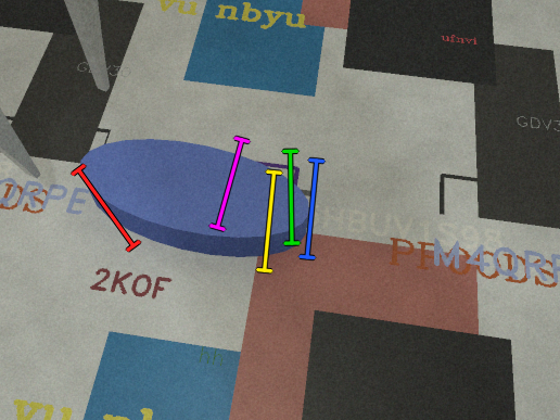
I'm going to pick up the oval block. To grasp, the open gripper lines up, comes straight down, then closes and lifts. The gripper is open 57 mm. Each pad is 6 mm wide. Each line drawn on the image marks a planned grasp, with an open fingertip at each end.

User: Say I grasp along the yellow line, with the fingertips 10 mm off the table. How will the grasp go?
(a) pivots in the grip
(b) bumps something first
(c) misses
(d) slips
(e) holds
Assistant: e
